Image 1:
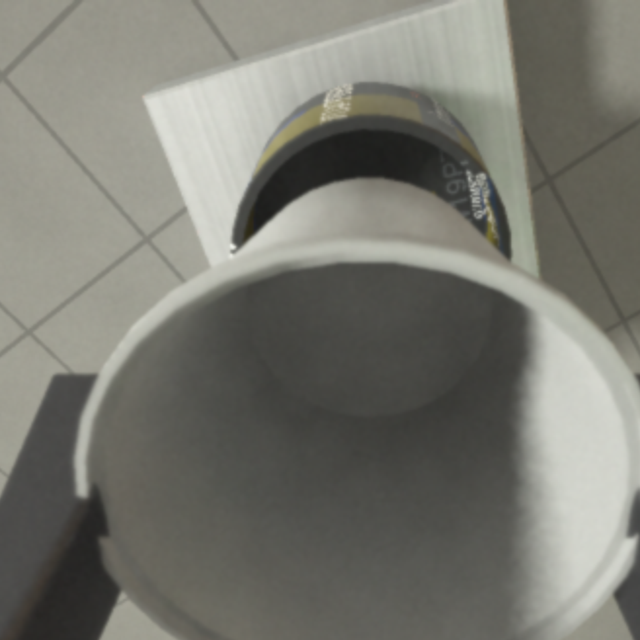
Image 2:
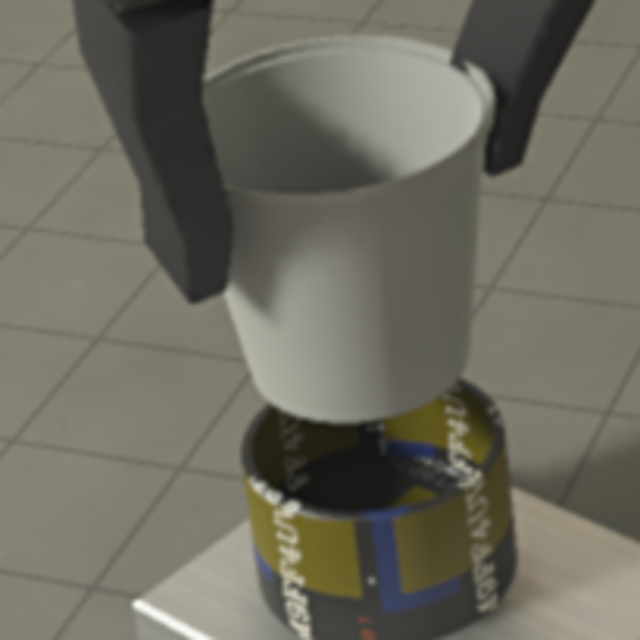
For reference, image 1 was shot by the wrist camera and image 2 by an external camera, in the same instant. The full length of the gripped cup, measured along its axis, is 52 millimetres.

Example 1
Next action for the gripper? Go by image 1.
It's lined up and straight, so push it straight in.
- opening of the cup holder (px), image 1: (371,267)
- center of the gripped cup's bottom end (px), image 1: (369,310)
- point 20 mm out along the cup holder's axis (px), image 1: (371,314)
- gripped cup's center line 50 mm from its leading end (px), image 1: (366,506)
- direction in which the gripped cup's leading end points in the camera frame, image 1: [0.01, -0.60, 0.80]
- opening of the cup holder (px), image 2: (372,437)
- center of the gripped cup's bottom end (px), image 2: (361,357)
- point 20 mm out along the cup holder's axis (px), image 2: (361,347)
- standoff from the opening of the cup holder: 18 mm
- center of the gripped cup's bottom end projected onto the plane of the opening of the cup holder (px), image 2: (371,438)
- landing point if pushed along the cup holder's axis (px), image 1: (369,268)
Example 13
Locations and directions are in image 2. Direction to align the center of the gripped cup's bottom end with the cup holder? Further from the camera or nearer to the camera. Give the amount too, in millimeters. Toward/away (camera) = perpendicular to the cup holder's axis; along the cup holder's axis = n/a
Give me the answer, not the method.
0 mm
